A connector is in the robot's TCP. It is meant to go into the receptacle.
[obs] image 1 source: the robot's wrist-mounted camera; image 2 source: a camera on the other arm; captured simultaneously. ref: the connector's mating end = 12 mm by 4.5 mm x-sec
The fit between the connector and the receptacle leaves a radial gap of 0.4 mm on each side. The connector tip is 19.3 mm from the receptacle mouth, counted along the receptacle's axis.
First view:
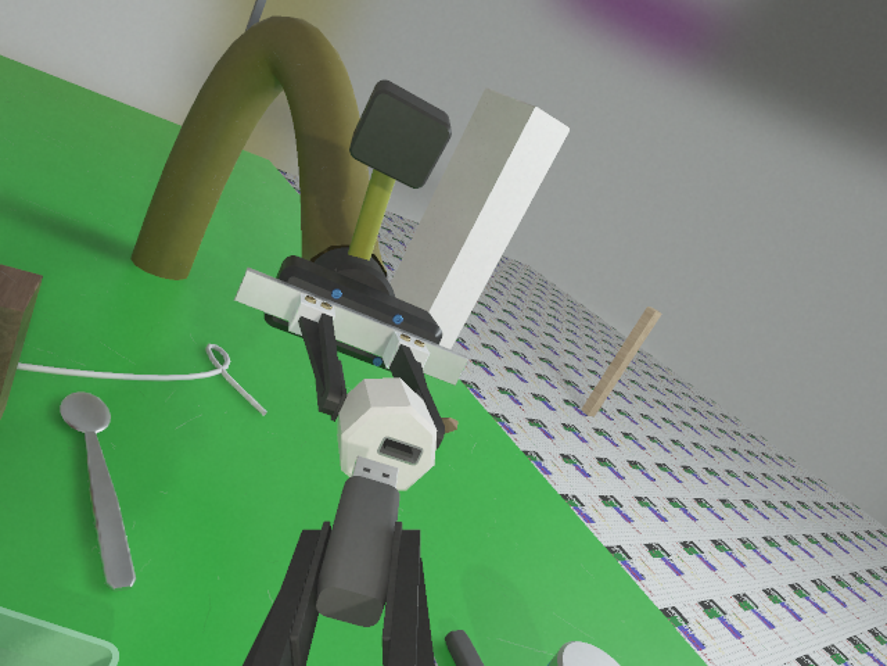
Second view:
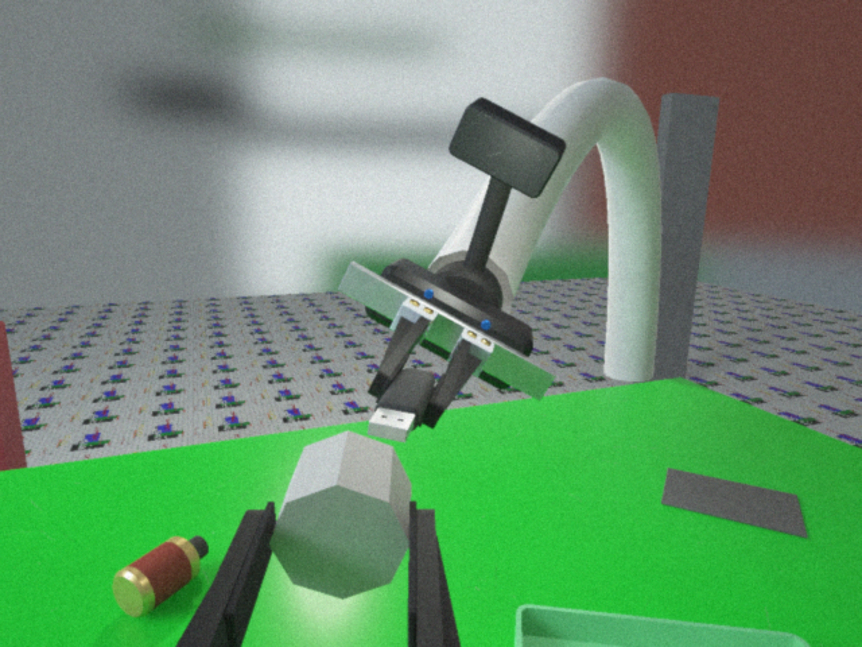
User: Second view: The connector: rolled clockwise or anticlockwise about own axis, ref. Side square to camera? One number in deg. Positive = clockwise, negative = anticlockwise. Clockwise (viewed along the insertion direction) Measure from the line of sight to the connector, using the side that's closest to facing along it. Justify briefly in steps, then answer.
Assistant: Across its leading end, its midline runs from (368, 428) to (406, 436)
Square to the camera, that would run from (370, 422) to (404, 442)
So it's rolled about 20° clockwise
Answer: 20

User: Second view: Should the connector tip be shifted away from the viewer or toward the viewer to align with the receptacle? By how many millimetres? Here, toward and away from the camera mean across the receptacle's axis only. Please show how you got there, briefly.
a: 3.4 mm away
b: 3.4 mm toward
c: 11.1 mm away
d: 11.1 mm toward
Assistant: The second view: leading end at (387, 432), receptacle at (340, 475)
The first view: leading end at (375, 468), receptacle at (400, 451)
Let g be the gap along the axis, d the offset away from the second view's camera, and s the offset to the right in the second view
s ≈ 11.3 mm
In the second view it looks 14.5 mm out along the axis: 0.58 g - 0.81 d + 0.05 s = 14.5
In the first view it looks 2.2 mm out along the axis: 0.51 g + 0.73 d - 0.45 s = 2.2
Solving: g = 19.2 mm, d = -3.4 mm
Answer: a

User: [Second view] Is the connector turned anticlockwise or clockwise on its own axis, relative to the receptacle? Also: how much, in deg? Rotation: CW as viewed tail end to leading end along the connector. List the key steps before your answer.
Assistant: Across its leading end, its midline runs from (368, 428) to (406, 436)
Matched to the receptacle, that would run from (367, 430) to (406, 434)
So it's rolled about 7° anticlockwise
Answer: 7 degrees anticlockwise

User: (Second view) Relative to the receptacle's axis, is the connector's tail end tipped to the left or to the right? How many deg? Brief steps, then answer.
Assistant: Leading end at (387, 432)
50 mm back along its center line: (417, 379)
If it were straight, that would be at (393, 364)
The difference has a component of 26.3 px to the right
At about 2.6 px/mm, that's 26.3 / 2.6 = 10.1 mm
Its tail end leans asin(10.1 / 50) = 12° that way, so its leading end points to the left
Answer: 12 degrees right

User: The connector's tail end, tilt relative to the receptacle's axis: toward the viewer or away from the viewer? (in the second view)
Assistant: Away

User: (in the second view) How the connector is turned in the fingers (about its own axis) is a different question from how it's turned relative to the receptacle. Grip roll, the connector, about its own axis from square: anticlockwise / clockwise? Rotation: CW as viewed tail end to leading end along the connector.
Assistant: Clockwise

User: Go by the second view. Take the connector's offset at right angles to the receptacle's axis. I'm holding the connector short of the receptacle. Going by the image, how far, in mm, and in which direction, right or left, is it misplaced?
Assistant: 11.3 mm, right

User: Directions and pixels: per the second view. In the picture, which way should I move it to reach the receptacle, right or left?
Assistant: left
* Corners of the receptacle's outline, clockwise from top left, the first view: (385, 437), (422, 450), (414, 463), (378, 452)
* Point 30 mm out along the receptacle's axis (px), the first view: (417, 506)
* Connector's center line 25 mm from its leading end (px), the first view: (365, 525)
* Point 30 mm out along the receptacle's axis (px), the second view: (352, 419)
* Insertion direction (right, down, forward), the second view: [0.02, 0.34, -0.94]
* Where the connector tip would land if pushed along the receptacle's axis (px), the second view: (383, 469)
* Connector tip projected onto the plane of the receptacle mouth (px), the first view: (368, 435)

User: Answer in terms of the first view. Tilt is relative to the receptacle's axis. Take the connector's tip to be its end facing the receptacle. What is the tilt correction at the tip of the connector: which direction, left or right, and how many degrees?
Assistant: Left, 12°

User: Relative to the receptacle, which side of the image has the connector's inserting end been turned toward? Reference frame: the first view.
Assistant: Right
